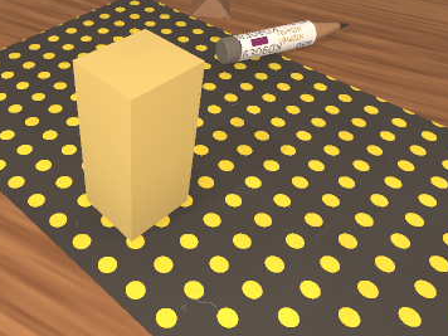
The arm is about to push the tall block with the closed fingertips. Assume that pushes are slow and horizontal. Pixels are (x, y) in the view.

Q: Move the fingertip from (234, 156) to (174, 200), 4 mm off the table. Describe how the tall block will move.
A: It slides, and turns clockwise by about 55° (seen from above).

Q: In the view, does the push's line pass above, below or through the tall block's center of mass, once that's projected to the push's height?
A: Below it

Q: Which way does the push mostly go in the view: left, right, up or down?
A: left
